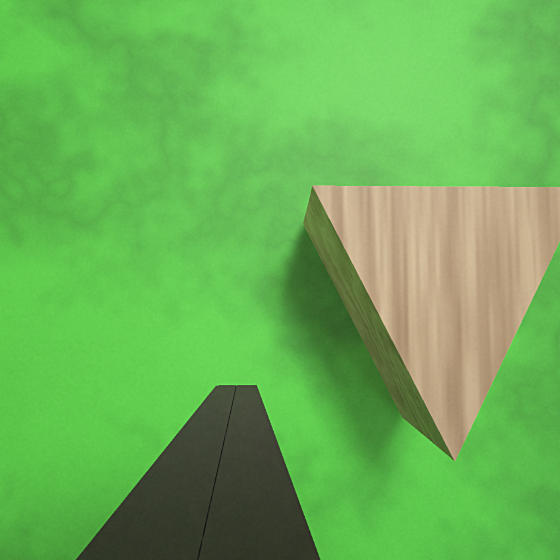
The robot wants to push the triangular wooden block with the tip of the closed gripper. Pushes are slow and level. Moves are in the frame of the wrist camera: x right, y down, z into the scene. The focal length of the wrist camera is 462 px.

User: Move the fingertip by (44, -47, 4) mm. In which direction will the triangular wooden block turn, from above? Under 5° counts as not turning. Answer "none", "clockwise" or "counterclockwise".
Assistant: clockwise

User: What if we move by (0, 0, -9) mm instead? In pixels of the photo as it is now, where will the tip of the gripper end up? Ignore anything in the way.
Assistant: (233, 405)
